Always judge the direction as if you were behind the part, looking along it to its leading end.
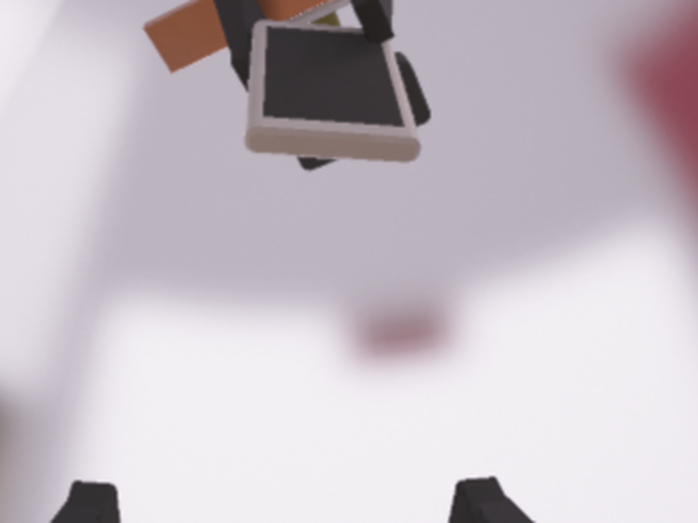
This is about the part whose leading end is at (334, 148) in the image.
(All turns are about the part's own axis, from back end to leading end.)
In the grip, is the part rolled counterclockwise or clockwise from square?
Counterclockwise

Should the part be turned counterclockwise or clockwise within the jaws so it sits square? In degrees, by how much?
31° clockwise
